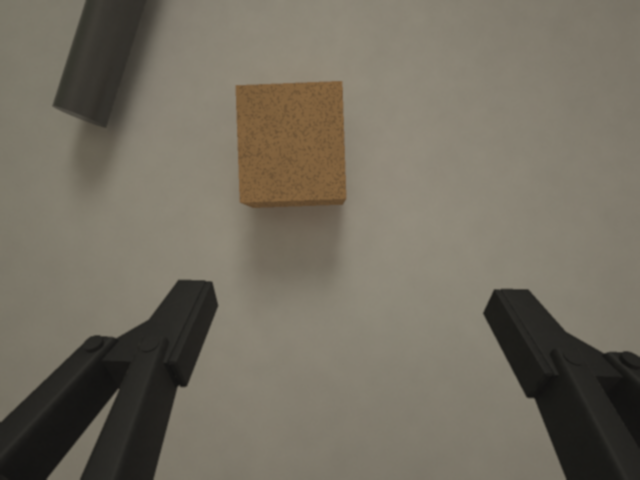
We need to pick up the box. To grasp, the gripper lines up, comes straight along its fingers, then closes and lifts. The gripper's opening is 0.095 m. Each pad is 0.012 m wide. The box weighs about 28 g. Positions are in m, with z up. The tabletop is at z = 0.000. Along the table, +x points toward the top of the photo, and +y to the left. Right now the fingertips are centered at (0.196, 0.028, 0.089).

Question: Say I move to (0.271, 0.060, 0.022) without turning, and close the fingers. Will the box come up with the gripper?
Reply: Yes.
